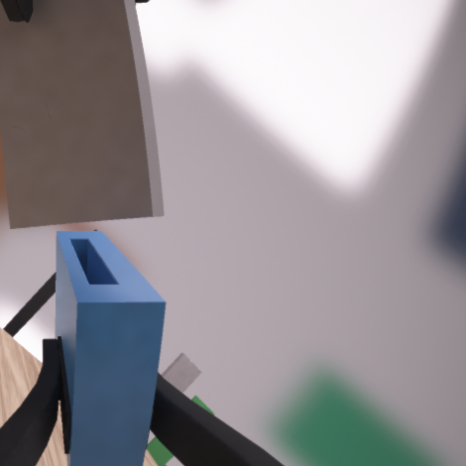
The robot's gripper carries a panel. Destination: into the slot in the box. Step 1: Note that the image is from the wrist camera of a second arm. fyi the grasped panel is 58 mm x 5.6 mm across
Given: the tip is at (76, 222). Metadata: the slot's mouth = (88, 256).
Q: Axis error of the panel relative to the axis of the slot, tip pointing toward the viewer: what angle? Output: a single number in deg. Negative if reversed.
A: 8.3

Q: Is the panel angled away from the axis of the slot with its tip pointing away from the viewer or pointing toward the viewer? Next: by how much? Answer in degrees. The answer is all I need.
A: toward, 8.3°

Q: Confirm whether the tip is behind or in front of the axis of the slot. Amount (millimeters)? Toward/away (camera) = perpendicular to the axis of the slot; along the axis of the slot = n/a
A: behind, 1.1 mm

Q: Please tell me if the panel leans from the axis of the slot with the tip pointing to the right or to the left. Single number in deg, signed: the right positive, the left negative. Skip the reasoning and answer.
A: 6.3

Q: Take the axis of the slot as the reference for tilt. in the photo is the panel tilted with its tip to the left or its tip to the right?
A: right

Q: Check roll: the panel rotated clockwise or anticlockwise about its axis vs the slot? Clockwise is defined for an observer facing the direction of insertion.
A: anticlockwise

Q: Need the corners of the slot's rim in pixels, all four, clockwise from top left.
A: (69, 238), (87, 238), (117, 284), (89, 284)

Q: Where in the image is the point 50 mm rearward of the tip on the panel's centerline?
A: (60, 66)

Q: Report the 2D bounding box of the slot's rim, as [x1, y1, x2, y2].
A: [69, 238, 117, 284]

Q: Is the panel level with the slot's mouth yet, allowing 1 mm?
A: no

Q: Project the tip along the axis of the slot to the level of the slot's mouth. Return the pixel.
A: (75, 255)

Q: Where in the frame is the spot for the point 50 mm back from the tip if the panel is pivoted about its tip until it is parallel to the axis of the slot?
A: (77, 58)
